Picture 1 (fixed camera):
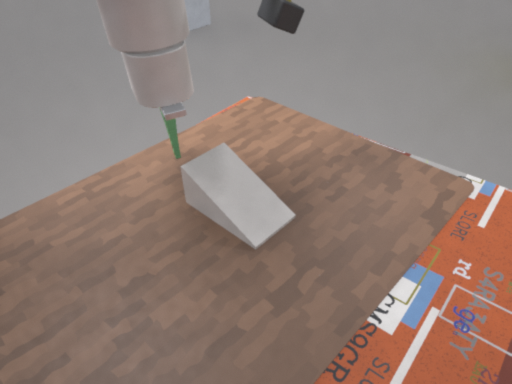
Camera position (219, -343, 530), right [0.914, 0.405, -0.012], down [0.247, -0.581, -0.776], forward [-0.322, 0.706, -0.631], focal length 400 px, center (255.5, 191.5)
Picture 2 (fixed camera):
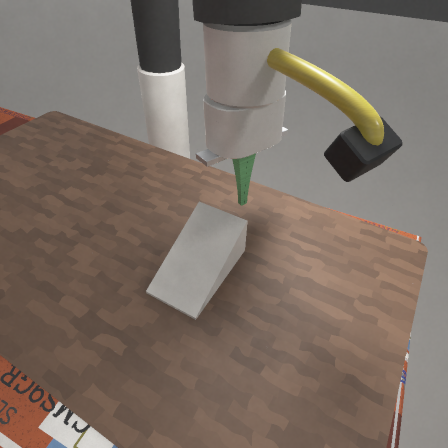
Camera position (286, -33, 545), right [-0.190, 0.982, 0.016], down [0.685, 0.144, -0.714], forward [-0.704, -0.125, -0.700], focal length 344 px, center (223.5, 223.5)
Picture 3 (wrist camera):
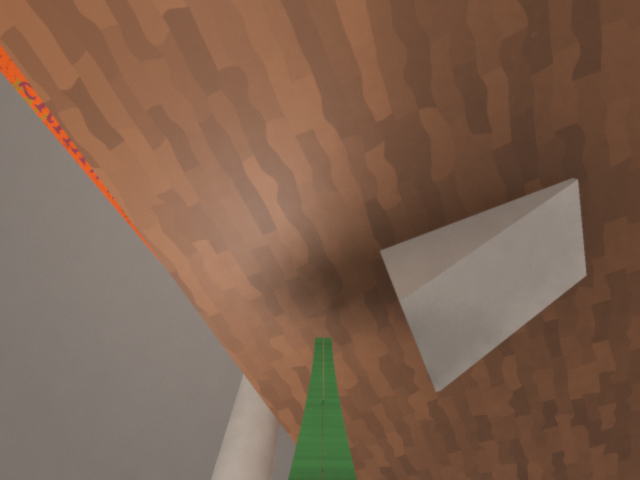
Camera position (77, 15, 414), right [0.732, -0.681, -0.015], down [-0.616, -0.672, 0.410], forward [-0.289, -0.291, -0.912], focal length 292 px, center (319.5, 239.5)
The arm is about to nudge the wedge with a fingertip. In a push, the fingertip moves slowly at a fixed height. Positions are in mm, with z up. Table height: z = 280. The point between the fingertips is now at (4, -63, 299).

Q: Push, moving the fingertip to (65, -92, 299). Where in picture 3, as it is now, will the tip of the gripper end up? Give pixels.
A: (458, 309)

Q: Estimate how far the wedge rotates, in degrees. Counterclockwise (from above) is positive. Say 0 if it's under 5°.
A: 10
